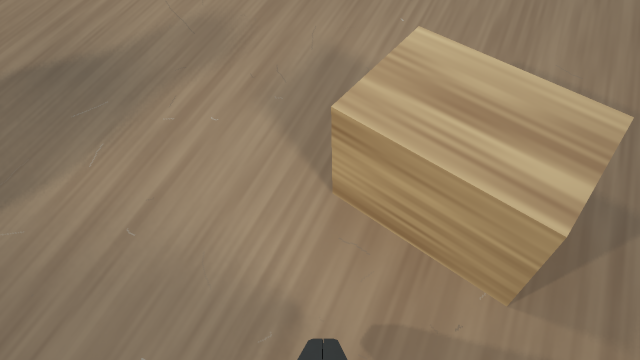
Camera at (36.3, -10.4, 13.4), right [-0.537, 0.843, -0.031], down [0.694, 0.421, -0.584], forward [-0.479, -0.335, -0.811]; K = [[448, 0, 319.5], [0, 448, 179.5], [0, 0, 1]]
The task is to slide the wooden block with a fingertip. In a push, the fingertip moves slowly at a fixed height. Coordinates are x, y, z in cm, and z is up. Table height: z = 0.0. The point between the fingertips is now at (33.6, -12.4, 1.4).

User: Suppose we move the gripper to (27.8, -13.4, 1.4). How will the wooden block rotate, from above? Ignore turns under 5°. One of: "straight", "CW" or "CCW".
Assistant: CW

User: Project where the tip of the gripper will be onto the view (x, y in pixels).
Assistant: (391, 175)

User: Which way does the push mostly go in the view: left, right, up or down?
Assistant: up

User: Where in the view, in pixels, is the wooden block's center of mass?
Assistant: (461, 160)

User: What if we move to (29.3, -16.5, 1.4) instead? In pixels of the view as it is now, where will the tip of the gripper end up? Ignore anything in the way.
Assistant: (291, 165)
